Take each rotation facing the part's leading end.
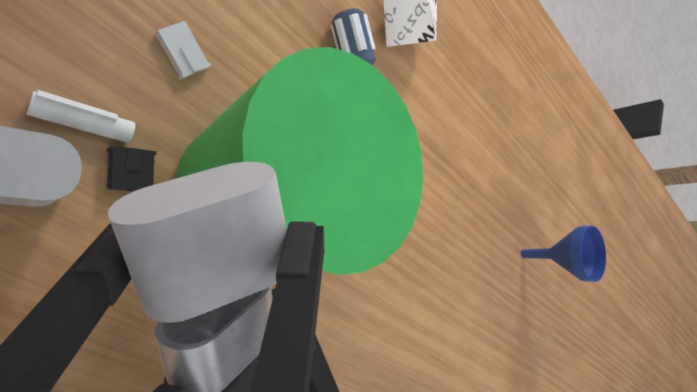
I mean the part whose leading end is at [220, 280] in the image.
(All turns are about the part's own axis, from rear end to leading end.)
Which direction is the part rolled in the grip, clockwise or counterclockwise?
Clockwise
